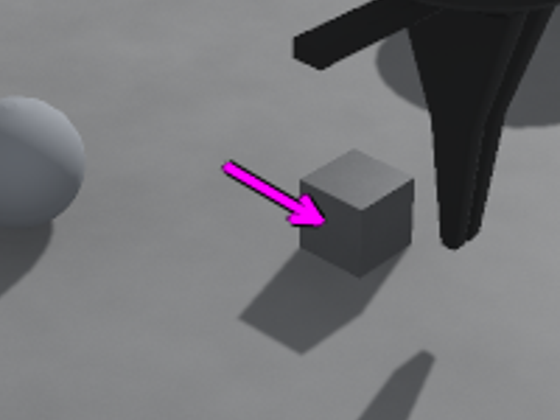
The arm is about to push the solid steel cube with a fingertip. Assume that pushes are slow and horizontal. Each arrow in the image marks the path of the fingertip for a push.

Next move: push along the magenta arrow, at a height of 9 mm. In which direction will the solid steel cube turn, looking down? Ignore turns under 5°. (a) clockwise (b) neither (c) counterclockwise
c
